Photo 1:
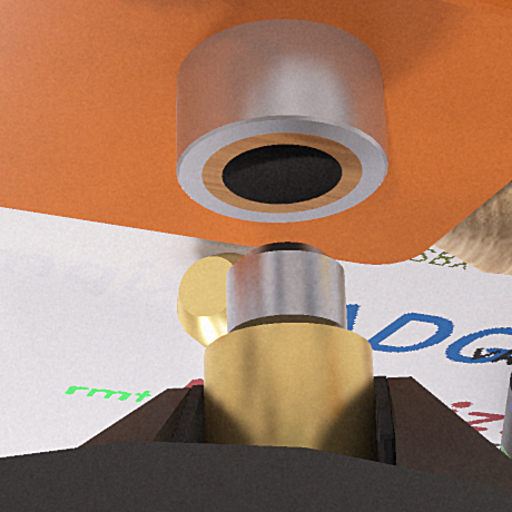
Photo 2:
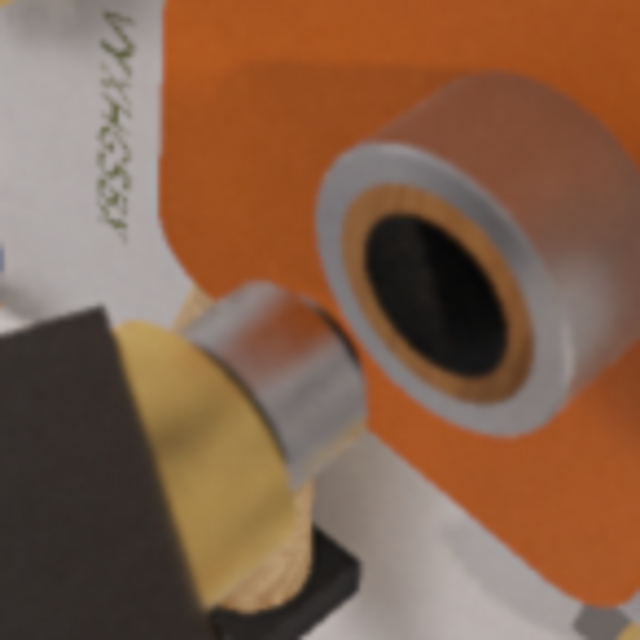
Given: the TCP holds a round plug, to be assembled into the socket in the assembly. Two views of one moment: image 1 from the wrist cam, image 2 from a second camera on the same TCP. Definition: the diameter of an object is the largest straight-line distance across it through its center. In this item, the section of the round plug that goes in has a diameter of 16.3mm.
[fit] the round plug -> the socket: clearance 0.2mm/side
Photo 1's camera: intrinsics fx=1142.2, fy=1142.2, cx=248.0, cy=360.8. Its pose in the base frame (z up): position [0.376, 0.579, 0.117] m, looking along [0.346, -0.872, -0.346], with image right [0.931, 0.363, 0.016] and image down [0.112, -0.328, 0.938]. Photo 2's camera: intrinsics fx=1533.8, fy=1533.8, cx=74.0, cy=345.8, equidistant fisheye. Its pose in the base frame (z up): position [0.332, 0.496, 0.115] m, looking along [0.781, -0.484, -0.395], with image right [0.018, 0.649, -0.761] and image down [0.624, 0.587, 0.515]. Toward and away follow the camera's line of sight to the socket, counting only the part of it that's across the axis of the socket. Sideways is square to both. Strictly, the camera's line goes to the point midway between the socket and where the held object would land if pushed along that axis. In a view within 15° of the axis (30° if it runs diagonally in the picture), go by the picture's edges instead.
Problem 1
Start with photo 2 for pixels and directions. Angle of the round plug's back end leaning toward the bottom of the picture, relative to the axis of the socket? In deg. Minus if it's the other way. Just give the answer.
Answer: 0.0

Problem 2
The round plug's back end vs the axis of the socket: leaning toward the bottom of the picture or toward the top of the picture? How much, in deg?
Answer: 0.0°

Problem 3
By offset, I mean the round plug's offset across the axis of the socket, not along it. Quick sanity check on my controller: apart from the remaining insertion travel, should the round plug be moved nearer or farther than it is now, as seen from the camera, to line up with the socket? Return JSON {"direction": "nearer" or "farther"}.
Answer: {"direction": "nearer"}
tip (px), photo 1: (285, 259)
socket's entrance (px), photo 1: (281, 175)
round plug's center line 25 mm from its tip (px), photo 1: (290, 432)
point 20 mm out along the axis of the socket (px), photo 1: (285, 308)
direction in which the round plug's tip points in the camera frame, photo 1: [-0.02, -0.94, 0.35]
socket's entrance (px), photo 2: (434, 296)
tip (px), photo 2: (316, 350)
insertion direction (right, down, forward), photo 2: [0.76, -0.51, 0.39]
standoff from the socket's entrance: 11.1 mm
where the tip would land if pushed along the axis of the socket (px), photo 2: (401, 285)
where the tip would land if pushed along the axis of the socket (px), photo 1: (282, 189)
